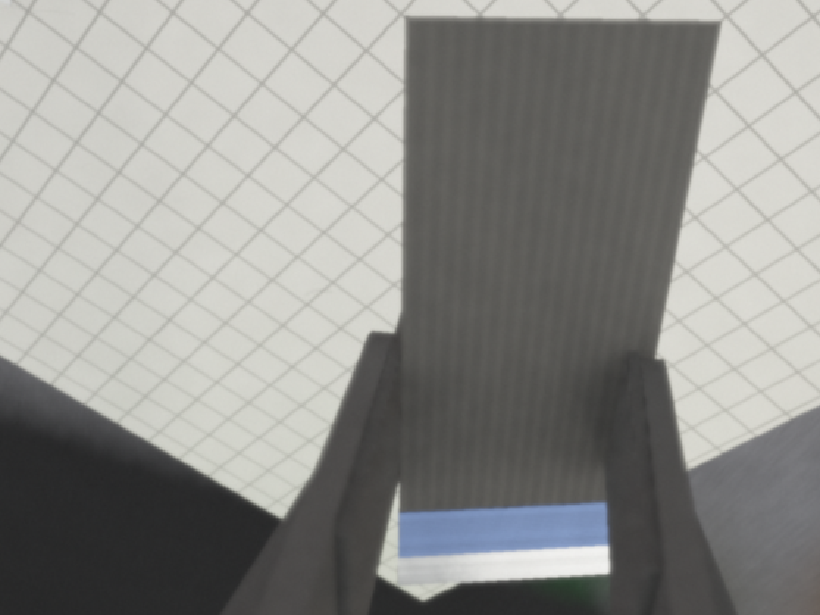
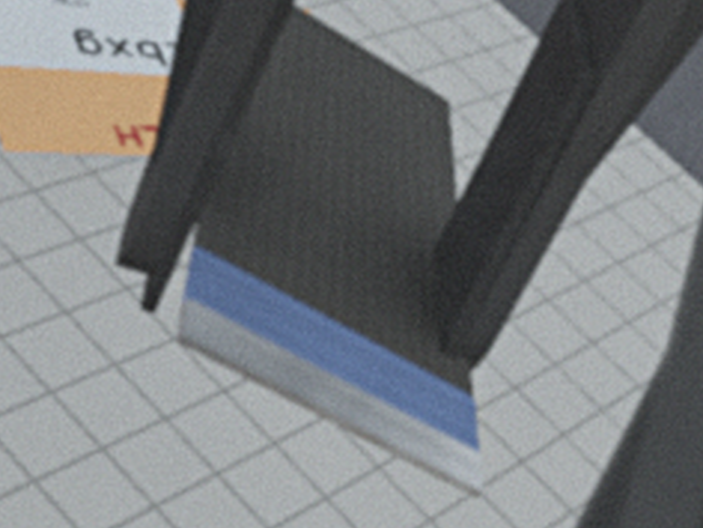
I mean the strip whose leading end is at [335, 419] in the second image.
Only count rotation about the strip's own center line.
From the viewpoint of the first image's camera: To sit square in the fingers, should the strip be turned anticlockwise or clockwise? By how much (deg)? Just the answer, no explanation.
Clockwise, 12.6 degrees
